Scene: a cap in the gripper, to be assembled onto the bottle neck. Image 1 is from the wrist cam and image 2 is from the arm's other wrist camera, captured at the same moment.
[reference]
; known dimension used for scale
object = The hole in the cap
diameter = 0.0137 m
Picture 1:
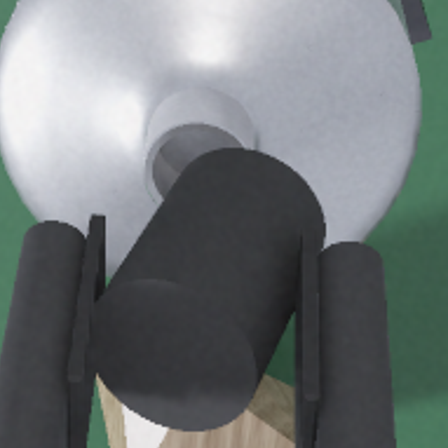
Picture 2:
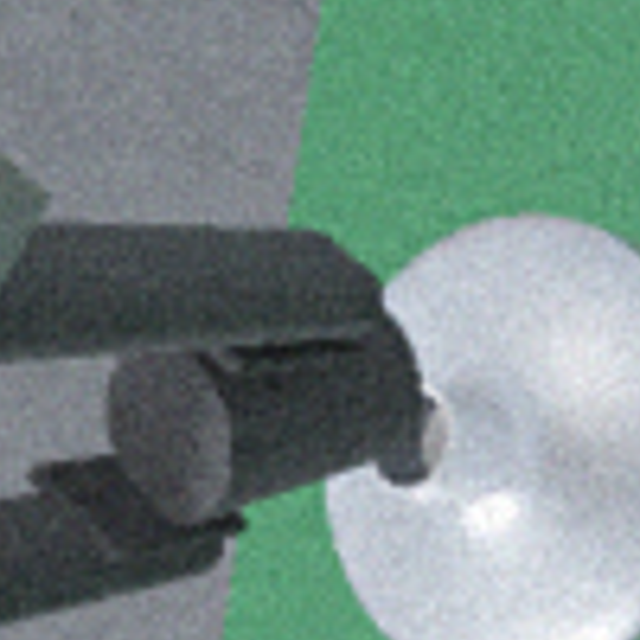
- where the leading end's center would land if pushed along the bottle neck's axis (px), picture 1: x=249, y=169
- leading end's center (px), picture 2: x=359, y=377
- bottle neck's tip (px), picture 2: x=406, y=437
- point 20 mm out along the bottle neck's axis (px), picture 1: x=191, y=252
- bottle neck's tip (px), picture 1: x=198, y=172
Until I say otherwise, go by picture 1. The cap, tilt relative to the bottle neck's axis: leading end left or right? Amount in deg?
right, 16°
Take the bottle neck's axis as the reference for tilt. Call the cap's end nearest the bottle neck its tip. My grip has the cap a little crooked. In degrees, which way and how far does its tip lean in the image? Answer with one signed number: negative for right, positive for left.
-16°
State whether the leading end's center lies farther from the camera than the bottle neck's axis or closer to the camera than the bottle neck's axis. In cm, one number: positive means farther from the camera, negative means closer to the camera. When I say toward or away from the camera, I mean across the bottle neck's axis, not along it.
-0.09
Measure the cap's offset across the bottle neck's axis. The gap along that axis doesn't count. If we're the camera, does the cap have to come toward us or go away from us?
away from us
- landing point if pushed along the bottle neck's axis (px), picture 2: x=431, y=389
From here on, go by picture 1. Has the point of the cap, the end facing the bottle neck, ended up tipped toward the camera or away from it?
Toward the camera
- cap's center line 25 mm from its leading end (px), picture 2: x=176, y=428
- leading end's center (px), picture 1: x=248, y=216
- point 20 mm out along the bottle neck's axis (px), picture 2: x=284, y=421
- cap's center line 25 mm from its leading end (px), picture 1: x=174, y=348
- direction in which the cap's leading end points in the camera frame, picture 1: [0.39, -0.39, 0.84]
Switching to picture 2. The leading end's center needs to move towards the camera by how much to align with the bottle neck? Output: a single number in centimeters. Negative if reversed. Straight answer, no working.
-0.24
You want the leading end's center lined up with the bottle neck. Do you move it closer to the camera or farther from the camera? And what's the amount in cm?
farther, 0.24 cm
